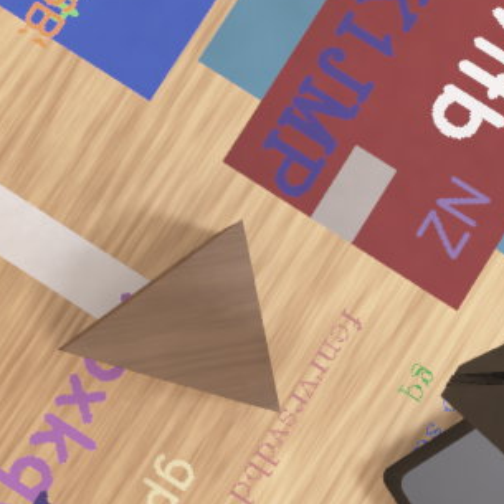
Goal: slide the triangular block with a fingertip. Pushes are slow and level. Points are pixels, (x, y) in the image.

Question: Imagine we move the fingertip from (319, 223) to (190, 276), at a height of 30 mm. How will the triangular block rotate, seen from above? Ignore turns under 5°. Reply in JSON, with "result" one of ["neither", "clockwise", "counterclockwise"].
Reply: {"result": "counterclockwise"}
